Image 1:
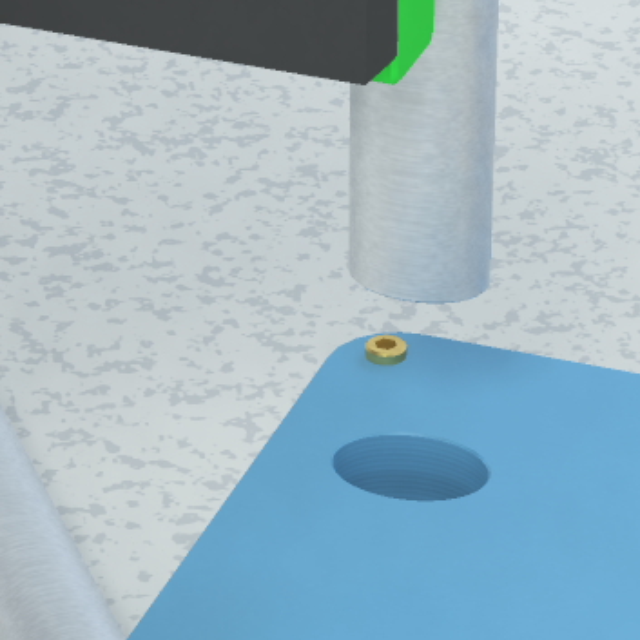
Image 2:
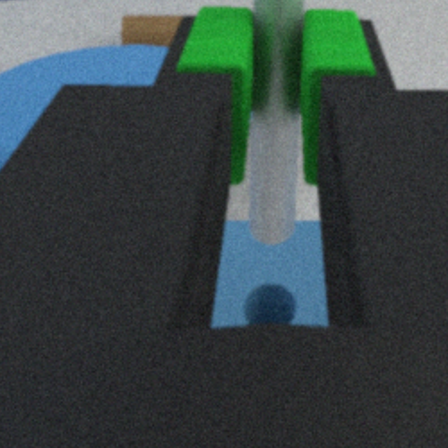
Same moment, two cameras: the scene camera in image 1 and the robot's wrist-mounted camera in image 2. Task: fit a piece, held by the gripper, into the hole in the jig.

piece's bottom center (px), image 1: (419, 278)
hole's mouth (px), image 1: (410, 465)
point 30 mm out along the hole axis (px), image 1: (417, 195)
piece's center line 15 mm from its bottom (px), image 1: (421, 137)
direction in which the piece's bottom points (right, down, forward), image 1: [-0.06, 0.86, 0.51]
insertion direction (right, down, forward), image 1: [-0.07, 0.86, 0.51]
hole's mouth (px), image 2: (270, 306)
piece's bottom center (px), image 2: (272, 225)
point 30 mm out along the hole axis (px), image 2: (273, 191)
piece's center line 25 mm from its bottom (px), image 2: (275, 123)
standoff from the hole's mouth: 21.2 mm
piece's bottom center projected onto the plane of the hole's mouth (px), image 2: (270, 305)
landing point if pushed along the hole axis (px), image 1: (414, 466)

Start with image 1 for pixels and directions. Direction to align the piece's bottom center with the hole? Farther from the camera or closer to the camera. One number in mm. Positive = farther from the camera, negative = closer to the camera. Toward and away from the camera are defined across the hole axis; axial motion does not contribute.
0.1

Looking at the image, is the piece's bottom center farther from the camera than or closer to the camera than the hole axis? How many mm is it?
0.1 mm closer

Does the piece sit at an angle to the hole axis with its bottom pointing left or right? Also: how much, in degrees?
0.3° right

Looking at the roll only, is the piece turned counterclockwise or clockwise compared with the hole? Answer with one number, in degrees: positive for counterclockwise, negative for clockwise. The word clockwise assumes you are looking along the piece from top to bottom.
0.0

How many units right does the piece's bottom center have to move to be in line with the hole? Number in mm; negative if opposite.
-0.4

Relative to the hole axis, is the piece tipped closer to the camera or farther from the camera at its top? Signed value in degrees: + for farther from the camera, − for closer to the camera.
-0.1
